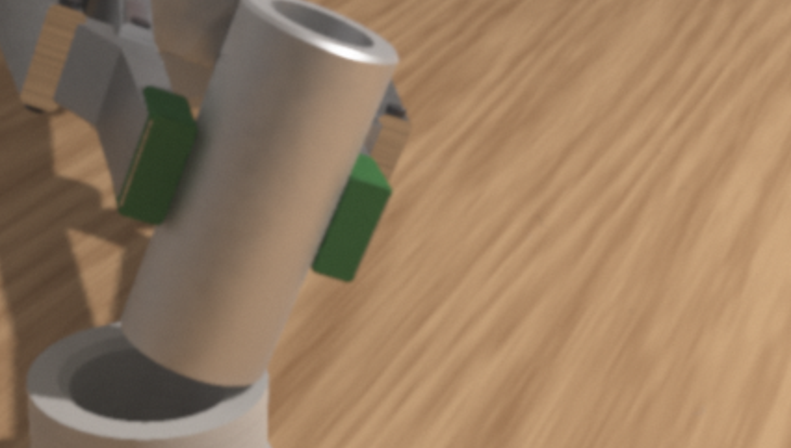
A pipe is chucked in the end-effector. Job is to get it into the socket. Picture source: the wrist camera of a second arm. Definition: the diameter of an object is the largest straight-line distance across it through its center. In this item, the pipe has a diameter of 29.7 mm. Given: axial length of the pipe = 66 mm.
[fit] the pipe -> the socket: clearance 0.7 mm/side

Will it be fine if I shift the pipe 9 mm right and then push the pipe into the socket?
No. That move goes the wrong way. Tilt the pipe's tail end 20° left and 3° closer to the camera, pivoting on its leading end. Shift the pipe 9 mm left. Then push it straight in.
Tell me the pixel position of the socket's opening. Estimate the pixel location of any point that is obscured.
[147, 376]
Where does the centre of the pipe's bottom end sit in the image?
[193, 344]
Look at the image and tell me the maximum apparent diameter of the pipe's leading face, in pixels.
153 px
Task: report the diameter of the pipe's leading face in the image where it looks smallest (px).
61 px
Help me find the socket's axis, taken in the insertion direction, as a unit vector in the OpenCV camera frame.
[-0.01, 0.86, 0.52]
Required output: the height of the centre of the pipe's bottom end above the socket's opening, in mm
7 mm
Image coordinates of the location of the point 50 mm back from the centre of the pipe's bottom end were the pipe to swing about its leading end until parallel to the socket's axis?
[192, 95]
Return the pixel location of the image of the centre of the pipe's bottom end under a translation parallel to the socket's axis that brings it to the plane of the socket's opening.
[193, 374]
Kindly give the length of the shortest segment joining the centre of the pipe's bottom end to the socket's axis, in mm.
9 mm
